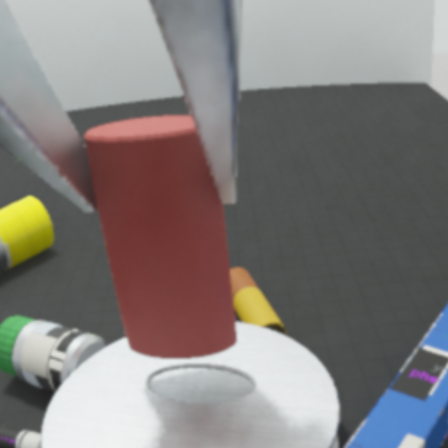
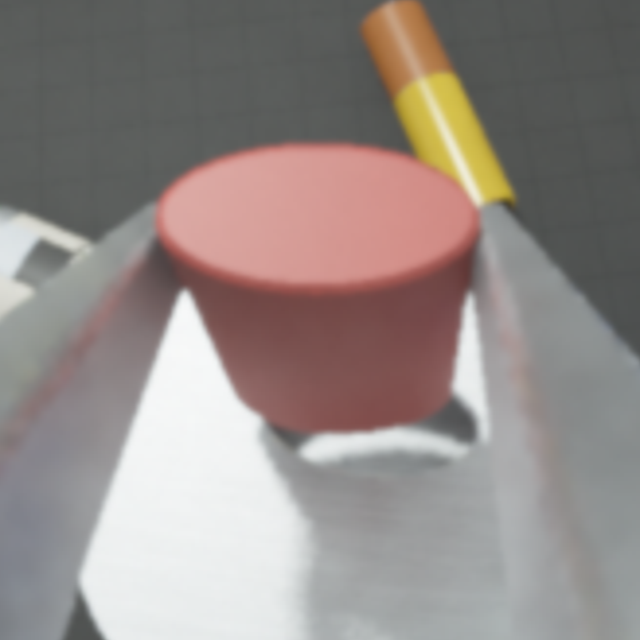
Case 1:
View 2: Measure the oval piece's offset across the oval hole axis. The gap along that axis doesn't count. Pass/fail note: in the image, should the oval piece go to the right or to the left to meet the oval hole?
To the right
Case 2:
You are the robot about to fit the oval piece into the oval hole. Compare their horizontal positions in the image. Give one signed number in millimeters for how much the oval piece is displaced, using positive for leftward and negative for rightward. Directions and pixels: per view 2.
+4.4 mm
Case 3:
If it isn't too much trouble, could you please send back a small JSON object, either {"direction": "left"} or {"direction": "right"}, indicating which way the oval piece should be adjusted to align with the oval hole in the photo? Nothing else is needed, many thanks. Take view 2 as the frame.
{"direction": "right"}
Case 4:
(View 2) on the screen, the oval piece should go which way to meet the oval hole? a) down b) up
a
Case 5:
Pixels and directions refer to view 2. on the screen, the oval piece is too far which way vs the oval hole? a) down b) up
b
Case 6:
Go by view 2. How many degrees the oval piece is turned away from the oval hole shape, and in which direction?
7.3° counterclockwise
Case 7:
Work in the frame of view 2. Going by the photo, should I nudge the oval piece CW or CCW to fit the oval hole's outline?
Nudge it 7.3° CW.
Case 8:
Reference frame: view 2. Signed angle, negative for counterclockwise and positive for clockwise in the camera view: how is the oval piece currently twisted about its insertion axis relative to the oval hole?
-7.3°
